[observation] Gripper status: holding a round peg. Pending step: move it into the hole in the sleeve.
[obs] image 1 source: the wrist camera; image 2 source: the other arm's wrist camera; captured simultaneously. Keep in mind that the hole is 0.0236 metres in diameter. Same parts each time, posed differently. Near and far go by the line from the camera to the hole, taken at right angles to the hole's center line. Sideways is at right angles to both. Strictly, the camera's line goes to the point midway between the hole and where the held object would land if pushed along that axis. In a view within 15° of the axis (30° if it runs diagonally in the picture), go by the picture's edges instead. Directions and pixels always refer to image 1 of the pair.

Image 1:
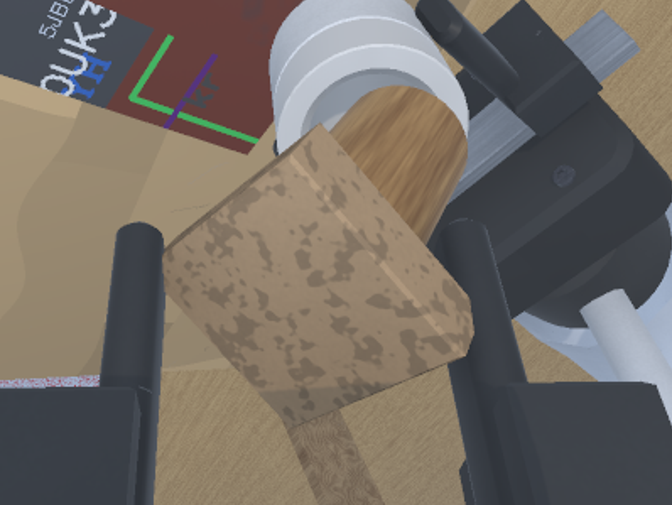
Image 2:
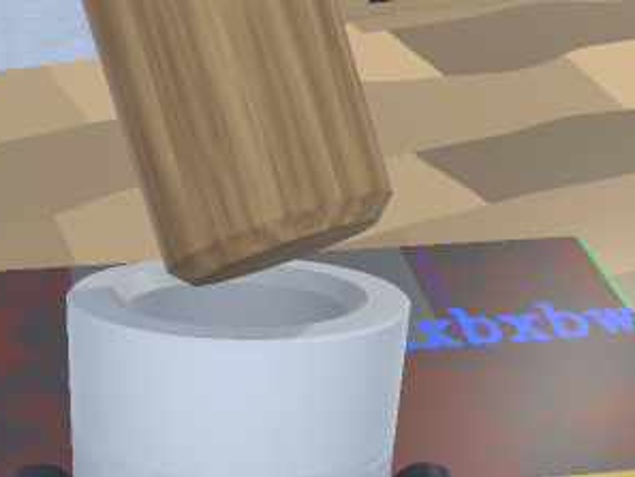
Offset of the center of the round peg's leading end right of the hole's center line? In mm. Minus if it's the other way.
5.1

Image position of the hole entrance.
[372, 137]

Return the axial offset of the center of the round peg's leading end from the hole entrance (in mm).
4.5

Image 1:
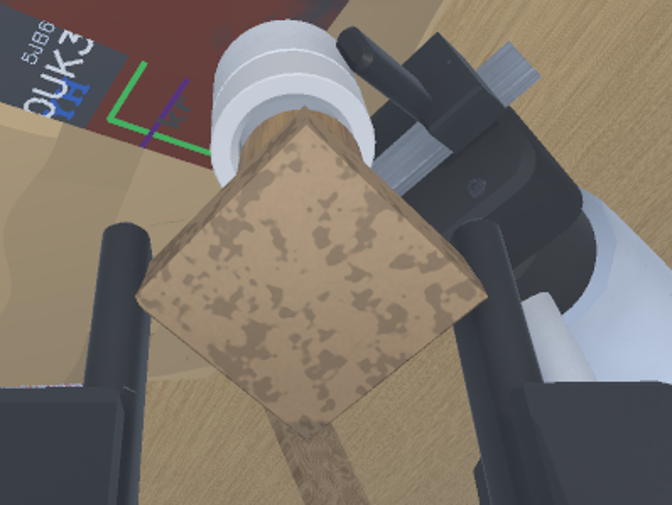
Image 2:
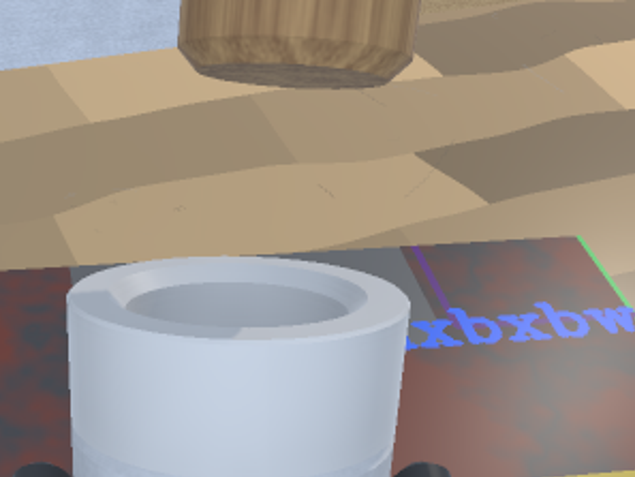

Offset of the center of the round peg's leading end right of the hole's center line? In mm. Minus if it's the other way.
1.0

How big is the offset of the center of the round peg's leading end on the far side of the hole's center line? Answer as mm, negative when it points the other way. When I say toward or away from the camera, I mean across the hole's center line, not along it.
-7.1

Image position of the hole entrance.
[292, 152]

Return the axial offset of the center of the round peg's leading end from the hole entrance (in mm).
20.5

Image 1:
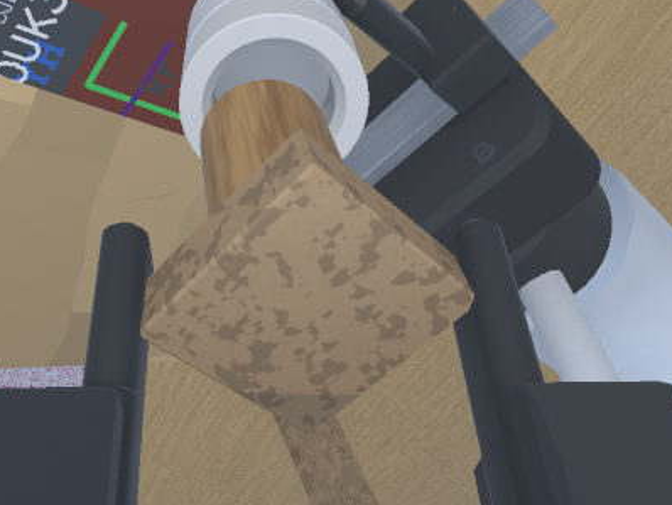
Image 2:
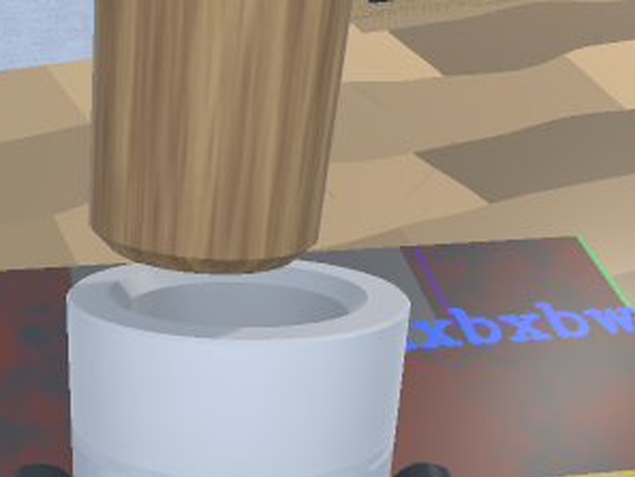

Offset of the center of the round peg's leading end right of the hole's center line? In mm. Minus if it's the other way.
-2.6

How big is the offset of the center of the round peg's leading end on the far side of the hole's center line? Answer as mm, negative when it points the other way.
2.8

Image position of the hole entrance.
[273, 108]

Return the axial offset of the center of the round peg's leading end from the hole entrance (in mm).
4.8

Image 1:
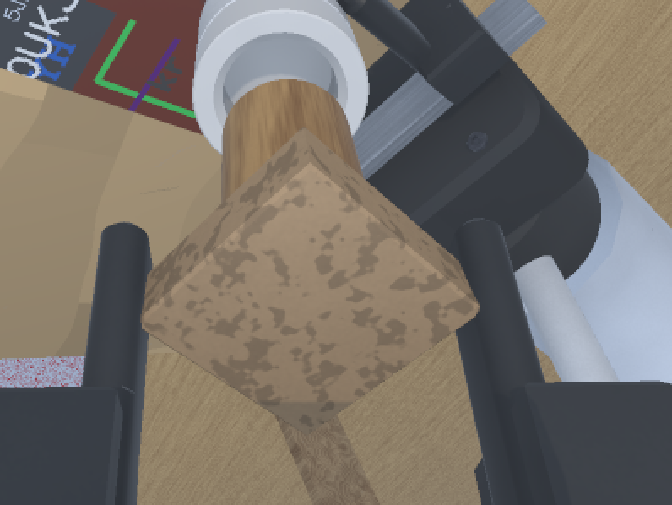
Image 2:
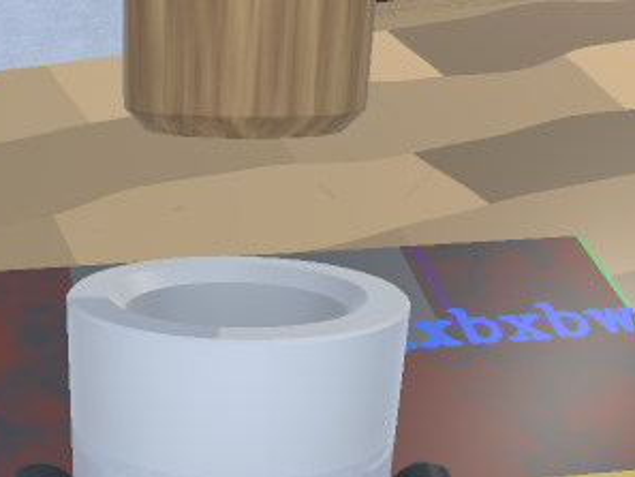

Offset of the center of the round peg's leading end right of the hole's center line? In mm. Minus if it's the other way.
0.0

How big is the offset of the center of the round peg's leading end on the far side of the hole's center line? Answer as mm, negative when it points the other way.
0.0

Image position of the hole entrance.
[280, 98]

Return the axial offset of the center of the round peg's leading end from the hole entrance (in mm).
16.1

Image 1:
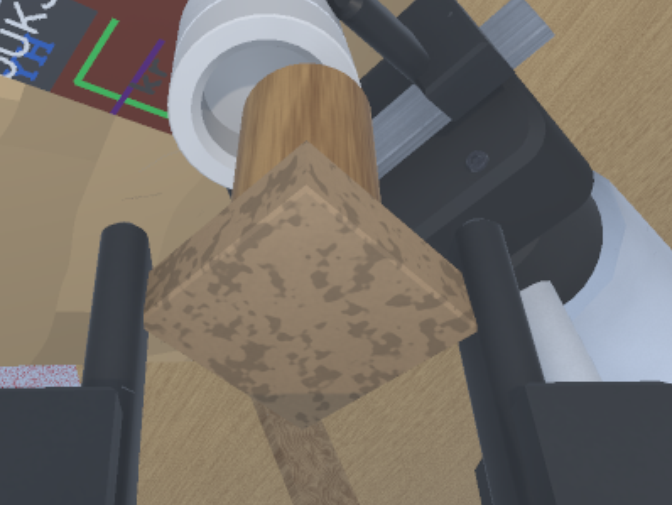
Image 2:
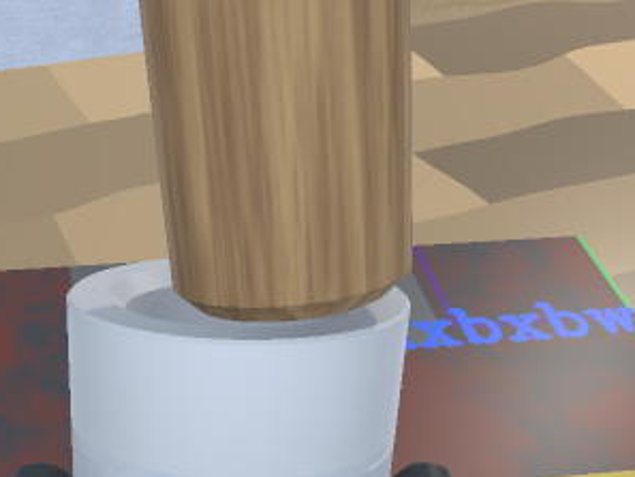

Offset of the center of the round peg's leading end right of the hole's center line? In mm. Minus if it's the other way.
7.3

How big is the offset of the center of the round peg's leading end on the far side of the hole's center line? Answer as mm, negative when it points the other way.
1.5

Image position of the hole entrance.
[264, 111]

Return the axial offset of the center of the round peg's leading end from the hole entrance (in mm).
1.4
